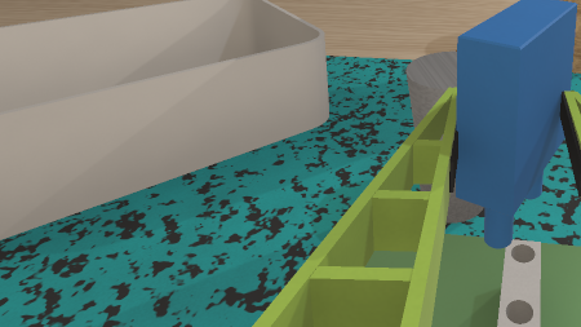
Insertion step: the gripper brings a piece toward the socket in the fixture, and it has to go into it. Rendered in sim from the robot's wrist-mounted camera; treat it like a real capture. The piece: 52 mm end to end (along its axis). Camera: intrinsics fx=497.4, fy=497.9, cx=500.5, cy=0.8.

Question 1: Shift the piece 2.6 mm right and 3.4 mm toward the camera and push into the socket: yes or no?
No. That move goes the wrong way. Turn the piece 20 deg counterclockwise, as seen from its tail end. Move the piece 2.6 mm right and 3.4 mm away from the camera. Then slide it straight in.
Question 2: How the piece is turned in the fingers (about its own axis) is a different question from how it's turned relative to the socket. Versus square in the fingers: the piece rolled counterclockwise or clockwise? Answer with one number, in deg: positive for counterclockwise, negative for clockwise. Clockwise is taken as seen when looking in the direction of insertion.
-25
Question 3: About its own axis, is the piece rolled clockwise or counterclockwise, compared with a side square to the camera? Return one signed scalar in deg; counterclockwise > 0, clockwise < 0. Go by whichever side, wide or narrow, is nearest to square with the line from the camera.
-22
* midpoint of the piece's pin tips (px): (514, 214)
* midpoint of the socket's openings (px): (521, 280)
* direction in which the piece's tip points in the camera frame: [-0.04, 0.96, 0.27]
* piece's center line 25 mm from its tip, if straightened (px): (519, 125)
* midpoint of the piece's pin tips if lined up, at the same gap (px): (525, 206)
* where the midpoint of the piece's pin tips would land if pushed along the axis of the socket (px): (511, 290)
